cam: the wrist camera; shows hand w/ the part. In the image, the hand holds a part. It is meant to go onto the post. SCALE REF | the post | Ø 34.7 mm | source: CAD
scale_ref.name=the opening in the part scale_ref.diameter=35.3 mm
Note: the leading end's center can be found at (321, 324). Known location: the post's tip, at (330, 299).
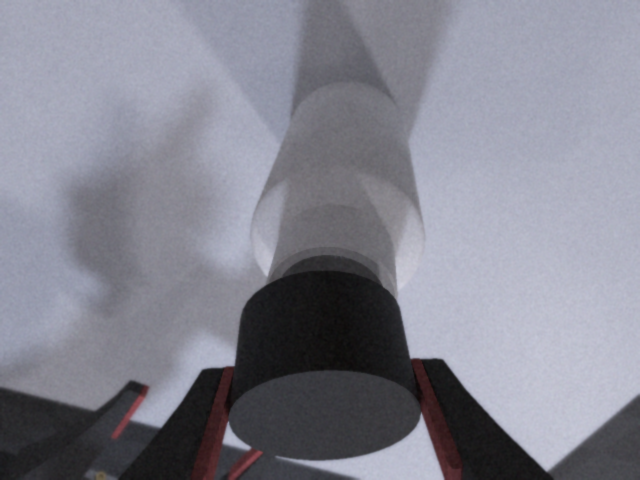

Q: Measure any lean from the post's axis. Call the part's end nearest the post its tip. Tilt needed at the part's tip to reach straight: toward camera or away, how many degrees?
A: Away, 8°

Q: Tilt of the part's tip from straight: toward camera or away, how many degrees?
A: Toward, 8°

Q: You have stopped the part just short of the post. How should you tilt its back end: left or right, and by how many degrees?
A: Left, 7°
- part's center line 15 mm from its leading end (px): (323, 380)
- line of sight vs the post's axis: 42°
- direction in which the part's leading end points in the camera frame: [-0.03, -0.68, 0.73]
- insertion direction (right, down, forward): [0.09, -0.56, 0.82]

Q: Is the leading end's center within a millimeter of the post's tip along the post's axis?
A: no
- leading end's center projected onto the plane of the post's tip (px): (324, 298)
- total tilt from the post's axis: 11°
